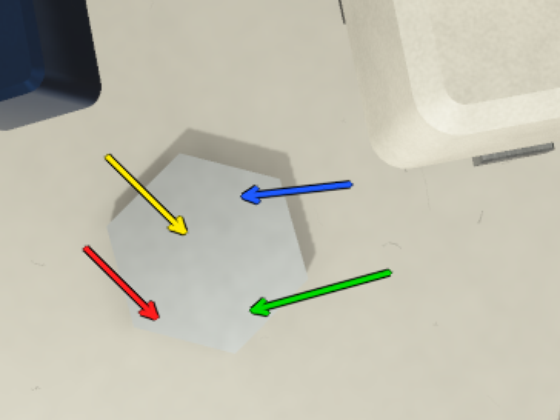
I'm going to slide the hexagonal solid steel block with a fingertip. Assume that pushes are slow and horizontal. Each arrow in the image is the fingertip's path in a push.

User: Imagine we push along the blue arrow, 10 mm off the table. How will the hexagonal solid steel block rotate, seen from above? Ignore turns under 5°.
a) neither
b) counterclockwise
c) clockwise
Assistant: b
